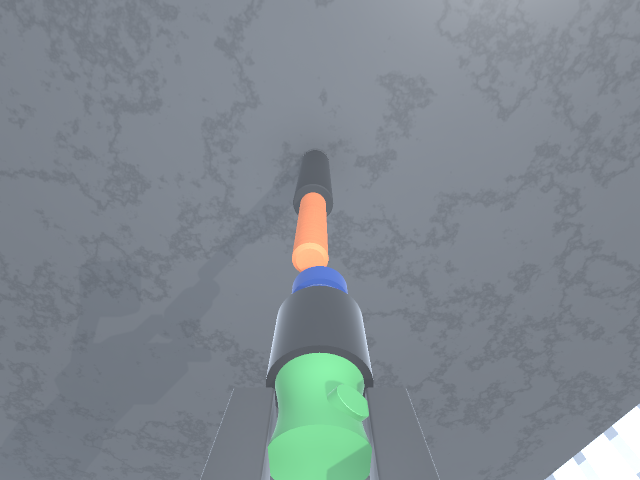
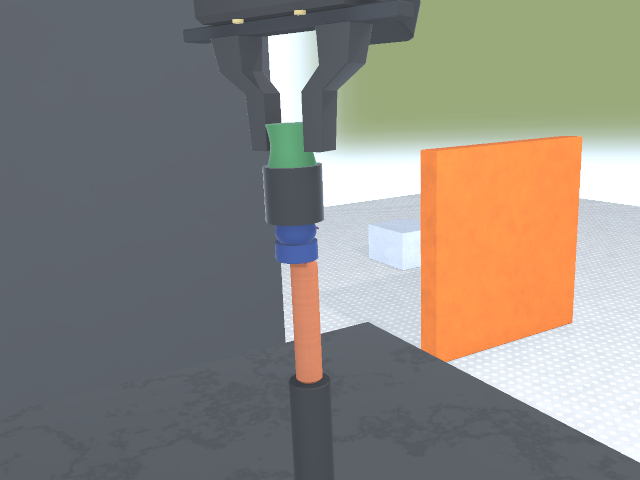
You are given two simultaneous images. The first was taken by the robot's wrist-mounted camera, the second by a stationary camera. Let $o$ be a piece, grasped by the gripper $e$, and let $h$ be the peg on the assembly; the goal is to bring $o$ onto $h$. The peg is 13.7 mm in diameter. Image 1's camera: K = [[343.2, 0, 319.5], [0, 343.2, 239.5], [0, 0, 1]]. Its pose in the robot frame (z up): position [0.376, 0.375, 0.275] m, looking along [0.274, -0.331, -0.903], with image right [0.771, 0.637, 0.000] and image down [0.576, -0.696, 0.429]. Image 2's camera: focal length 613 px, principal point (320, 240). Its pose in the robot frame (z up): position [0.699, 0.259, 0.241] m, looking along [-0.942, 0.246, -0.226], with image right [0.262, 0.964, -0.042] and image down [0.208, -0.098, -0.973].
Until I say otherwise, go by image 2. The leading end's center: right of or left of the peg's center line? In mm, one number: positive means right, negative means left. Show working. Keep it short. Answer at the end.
Leading end at (297, 258), peg at (303, 260)
Gap along the axis ≈ 3.9 mm
Pushed straight on, it lands at (297, 266)
Its miss has a component of 6.4 px left
Scale that way ≈ 2.06 px/mm
Offset = 6.4 / 2.06 = 3.1 mm
Final answer: -3.1
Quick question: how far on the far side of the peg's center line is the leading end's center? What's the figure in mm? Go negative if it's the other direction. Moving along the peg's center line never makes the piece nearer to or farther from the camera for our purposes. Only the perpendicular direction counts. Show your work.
Image 2: leading end at (297, 258), peg at (303, 260)
Image 1: leading end at (319, 289), peg at (310, 261)
Let g be the gap along the axis, d the offset away from image 2's camera, and s the offset to the right in image 2
s ≈ -3.1 mm
In image 2 it looks 1.2 mm out along the axis: 0.97 g + 0.26 d = 1.2
In image 1 it looks 10.2 mm out along the axis: 0.48 g - 0.66 d - 0.58 s = 10.2
Solving: g = 3.9 mm, d = -9.9 mm
Final answer: -9.9
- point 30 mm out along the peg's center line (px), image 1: (307, 311)
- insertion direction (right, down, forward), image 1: [0.00, -0.43, 0.90]
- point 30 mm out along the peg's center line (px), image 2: (300, 200)
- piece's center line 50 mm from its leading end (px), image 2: (291, 153)
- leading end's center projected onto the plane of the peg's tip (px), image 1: (319, 283)
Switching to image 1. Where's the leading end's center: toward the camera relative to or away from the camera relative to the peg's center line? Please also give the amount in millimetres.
away, 9.6 mm
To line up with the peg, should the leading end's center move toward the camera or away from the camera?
toward
